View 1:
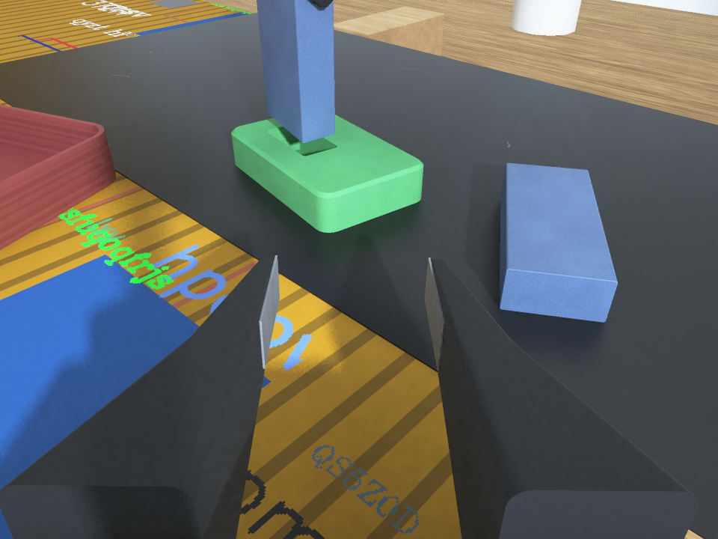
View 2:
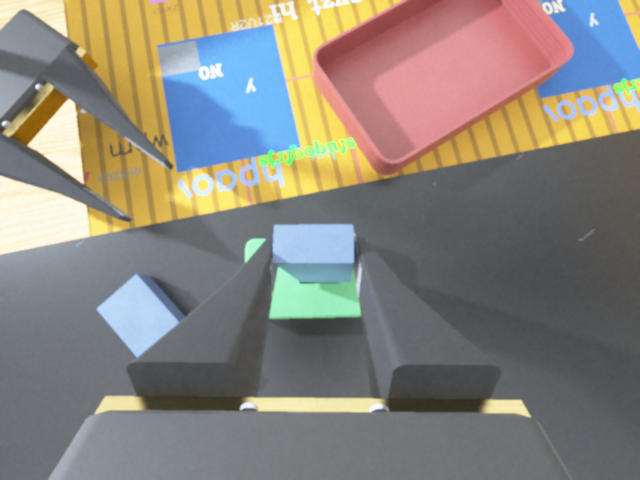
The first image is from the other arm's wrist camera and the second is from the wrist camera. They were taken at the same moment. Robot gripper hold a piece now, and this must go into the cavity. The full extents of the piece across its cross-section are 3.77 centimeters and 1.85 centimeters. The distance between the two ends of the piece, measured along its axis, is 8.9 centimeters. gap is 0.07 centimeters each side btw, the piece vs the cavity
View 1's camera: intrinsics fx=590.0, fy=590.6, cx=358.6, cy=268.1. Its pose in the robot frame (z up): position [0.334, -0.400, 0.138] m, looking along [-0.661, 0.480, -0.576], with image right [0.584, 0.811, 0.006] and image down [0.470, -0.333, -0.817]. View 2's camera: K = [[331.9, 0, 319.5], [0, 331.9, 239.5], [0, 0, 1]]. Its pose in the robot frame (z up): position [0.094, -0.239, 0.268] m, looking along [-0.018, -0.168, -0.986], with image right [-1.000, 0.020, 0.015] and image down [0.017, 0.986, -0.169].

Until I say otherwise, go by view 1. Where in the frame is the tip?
(300,122)
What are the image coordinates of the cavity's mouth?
(300,138)
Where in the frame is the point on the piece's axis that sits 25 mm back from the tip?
(297,74)
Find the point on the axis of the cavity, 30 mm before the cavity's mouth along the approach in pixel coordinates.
(297,79)
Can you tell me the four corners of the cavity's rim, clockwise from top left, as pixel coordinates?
(265,130), (298,122), (338,146), (304,156)
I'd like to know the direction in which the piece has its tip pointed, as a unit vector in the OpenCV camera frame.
[-0.01, 0.75, 0.66]
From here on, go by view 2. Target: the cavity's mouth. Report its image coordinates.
(324,270)
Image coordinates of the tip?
(325,269)
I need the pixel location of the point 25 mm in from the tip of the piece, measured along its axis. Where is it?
(322,264)
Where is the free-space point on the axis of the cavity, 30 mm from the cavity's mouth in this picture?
(326,266)
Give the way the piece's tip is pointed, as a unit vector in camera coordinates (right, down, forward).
[0.08, 0.22, 0.97]
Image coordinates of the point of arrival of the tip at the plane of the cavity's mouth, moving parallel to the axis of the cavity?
(324,270)
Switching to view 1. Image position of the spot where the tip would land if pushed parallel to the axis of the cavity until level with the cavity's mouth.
(301,138)
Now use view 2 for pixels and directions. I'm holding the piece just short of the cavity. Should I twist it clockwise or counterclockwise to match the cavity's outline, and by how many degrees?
Counterclockwise, 1.8 degrees.
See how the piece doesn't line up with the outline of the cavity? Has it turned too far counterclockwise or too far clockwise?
clockwise
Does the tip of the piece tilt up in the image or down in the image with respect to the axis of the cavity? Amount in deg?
down, 3.1 deg
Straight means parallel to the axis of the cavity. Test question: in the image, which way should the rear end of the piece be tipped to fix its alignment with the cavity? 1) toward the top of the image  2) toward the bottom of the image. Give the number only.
2
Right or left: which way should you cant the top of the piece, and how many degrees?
Right, 5.3 degrees
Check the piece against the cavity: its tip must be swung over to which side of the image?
Left
